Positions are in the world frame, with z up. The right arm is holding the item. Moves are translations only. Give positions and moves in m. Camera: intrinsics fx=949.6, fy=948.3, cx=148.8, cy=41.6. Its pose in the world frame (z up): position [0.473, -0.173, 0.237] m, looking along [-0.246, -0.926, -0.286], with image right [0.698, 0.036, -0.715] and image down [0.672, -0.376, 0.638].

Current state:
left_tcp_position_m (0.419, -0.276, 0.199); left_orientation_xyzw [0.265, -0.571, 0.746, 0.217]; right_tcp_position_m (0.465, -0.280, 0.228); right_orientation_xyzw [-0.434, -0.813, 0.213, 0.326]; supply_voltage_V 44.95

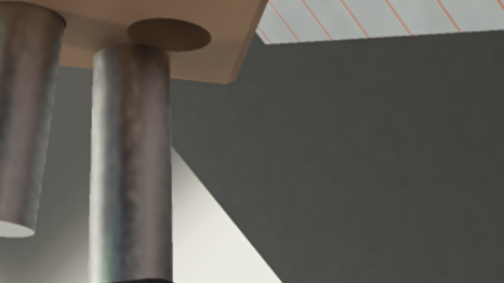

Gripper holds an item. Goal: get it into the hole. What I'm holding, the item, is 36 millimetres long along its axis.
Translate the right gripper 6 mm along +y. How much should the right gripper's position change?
(0.000, 0.006, 0.000)
